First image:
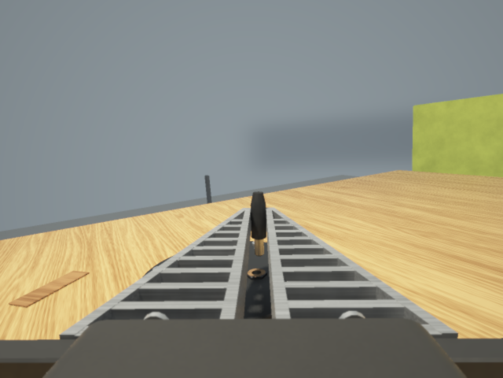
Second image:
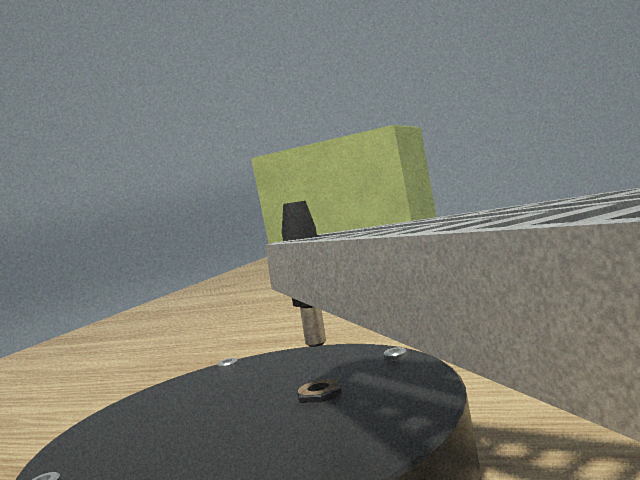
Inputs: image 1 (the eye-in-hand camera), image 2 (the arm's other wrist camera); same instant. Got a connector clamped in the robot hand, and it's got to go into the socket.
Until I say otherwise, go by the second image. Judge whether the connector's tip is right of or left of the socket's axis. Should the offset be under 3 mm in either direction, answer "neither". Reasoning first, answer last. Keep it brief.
Lower end at [316, 344], socket at [318, 387]
Gap along the axis ≈ 10.4 mm
Pushed straight in, it lands at [323, 383]
Its miss has a component of 6.4 px right
Scale that way ≈ 3.9 px/mm
Offset = 6.4 / 3.9 = 1.6 mm
So: neither

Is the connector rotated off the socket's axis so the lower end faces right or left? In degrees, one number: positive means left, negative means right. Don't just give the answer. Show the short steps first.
Lower end at [316, 344]
30 mm back along its center line: [298, 229]
If it were straight, that would be at [293, 230]
The difference has a component of 5.3 px right
At about 3.95 px/mm, that's 5.3 / 3.95 = 1.3 mm
Its tail end leans asin(1.3 / 30) = 2° that way, so its lower end points left
So: 2

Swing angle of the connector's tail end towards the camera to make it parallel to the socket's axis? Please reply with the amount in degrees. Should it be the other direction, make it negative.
1

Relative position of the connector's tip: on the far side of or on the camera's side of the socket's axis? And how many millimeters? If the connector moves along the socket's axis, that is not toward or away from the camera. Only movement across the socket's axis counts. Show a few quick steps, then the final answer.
The second image: lower end at [316, 344], socket at [318, 387]
The first image: lower end at [259, 254], socket at [256, 272]
Let g be the gap along the axis, d the offset away from the second image's camera, and s the offset to the right in the second image
s ≈ 1.6 mm
In the second image it looks 10.4 mm out along the axis: 0.95 g + 0.32 d = 10.4
In the first image it looks 2.4 mm across the axis (right is positive): 0.57 d + 0.82 s = 2.4
Solving: g = 10.3 mm, d = 1.9 mm
So: far side, 1.9 mm
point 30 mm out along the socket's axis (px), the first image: [252, 223]
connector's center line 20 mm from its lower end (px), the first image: [258, 221]
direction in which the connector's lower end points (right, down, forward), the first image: [0.02, 0.98, 0.18]
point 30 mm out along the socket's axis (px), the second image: [295, 272]
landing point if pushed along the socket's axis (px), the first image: [260, 271]
